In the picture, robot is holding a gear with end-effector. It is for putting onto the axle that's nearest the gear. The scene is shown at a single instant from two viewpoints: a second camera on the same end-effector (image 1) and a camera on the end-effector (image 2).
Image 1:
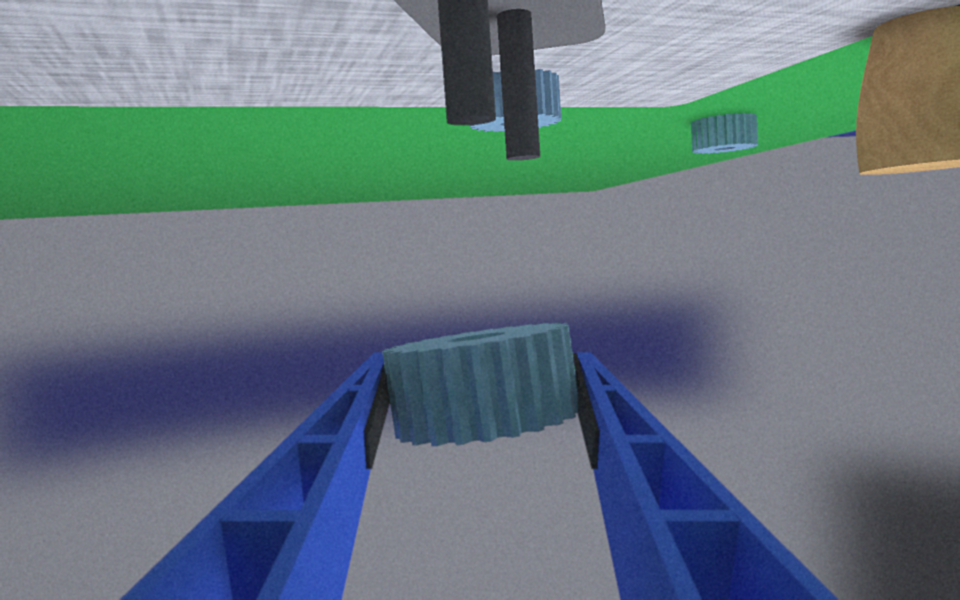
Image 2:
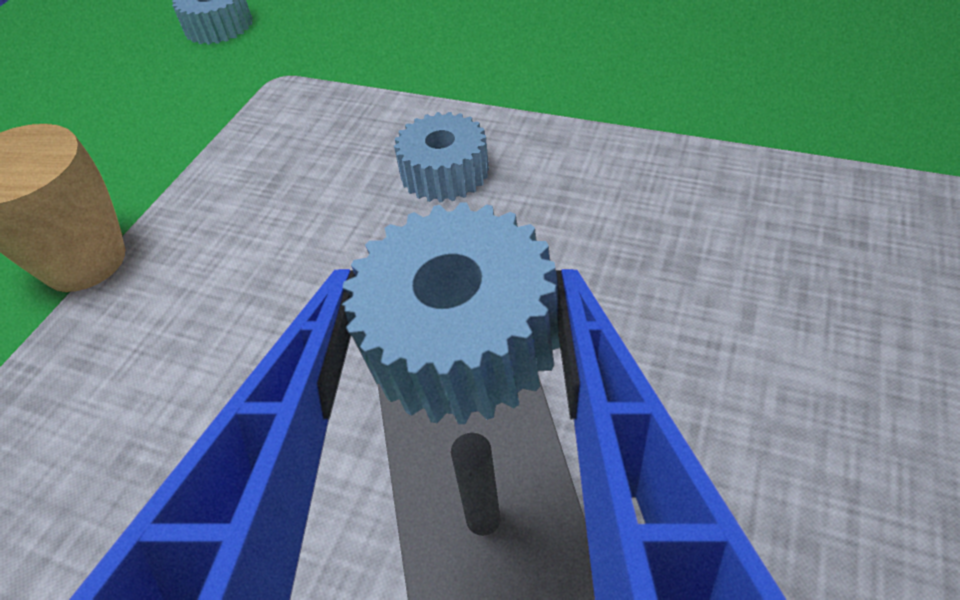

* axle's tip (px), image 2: (471, 450)
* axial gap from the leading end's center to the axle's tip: 46.7 mm
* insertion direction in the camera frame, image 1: [-0.07, -0.99, -0.07]
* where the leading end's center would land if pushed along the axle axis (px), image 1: (460, 123)
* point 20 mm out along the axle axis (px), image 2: (463, 410)

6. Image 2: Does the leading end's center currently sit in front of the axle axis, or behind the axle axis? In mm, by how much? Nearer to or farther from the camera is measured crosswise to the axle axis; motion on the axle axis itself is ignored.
behind, 1.4 mm

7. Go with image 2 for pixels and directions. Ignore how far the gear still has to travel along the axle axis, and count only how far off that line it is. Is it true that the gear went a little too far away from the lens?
Yes
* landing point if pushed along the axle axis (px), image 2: (480, 444)
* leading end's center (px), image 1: (475, 337)
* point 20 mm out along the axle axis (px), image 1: (477, 214)
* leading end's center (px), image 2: (463, 336)

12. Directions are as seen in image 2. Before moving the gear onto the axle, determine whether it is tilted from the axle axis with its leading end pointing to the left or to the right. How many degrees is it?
right, 5°

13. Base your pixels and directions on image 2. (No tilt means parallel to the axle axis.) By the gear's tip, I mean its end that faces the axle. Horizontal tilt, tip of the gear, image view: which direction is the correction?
Left

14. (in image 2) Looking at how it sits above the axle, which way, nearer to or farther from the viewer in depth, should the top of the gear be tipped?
Away from the viewer

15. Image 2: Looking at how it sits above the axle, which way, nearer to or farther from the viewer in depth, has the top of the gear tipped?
Toward the viewer
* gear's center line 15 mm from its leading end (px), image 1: (485, 404)
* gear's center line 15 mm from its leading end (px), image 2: (450, 293)
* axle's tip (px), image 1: (471, 120)
